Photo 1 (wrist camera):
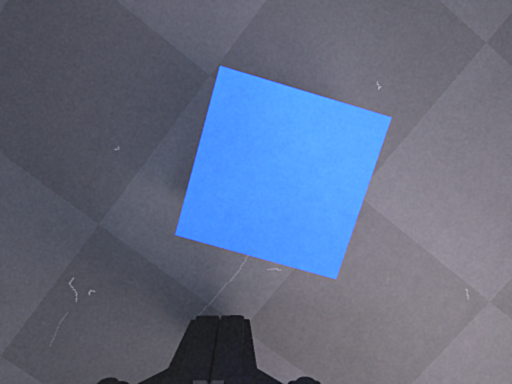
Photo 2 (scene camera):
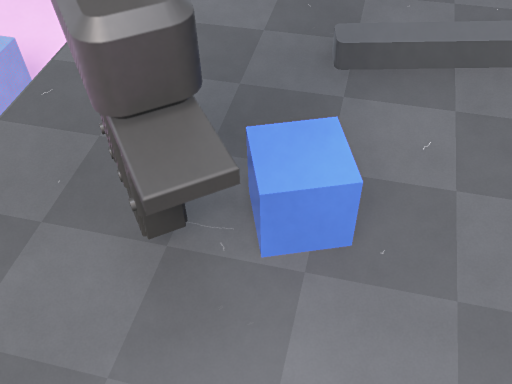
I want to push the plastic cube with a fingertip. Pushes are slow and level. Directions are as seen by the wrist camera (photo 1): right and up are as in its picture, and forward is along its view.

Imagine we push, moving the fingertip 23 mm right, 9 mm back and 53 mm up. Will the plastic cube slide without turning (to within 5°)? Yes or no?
No

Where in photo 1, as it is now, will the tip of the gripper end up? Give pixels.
(297, 170)

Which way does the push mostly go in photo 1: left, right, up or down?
up

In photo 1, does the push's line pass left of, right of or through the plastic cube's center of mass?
Right of it
